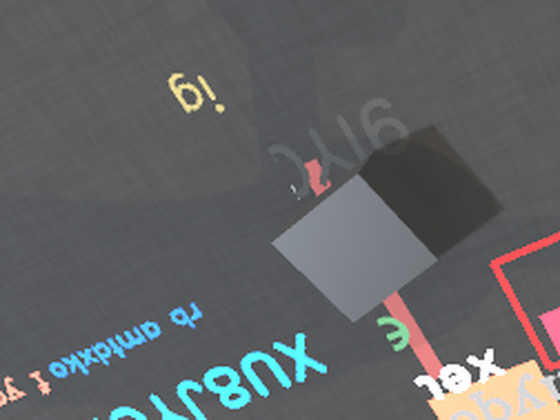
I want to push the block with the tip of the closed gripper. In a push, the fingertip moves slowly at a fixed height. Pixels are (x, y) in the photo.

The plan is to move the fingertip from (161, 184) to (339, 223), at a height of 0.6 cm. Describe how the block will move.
It slides, and turns counterclockwise by about 10° (seen from above).
